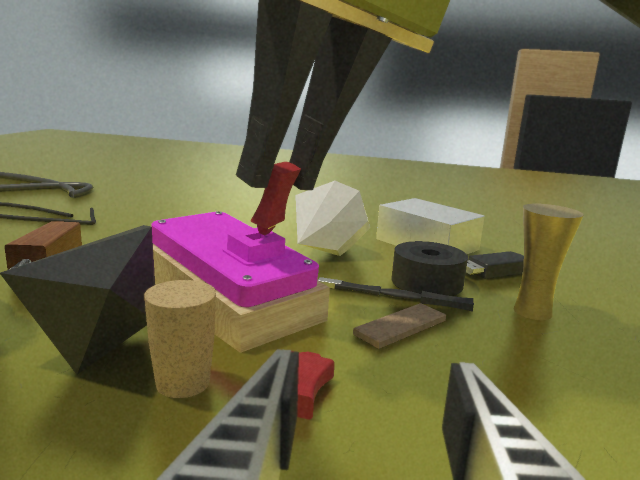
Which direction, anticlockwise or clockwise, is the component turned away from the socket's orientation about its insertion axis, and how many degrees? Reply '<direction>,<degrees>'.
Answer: anticlockwise,25
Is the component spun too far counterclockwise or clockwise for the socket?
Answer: Counterclockwise
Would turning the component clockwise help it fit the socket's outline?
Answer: Yes.
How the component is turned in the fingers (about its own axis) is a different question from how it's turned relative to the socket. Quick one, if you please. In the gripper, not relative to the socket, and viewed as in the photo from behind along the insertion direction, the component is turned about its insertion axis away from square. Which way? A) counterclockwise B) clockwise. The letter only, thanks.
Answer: A
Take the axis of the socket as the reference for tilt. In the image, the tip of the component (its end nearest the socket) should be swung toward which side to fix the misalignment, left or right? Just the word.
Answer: right
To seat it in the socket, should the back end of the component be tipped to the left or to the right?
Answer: left
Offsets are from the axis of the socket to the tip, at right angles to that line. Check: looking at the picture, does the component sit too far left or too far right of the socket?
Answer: Too far right
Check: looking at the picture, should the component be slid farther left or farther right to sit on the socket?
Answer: Farther left
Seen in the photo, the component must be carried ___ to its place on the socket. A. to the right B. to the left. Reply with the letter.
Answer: B
